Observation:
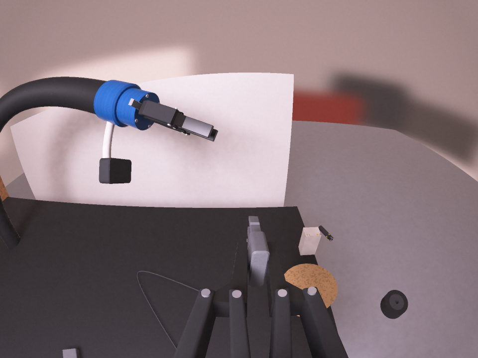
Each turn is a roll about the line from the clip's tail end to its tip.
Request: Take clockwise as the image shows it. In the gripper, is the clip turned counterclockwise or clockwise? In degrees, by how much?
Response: clockwise, 4 deg
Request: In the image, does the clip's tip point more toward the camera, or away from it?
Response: away
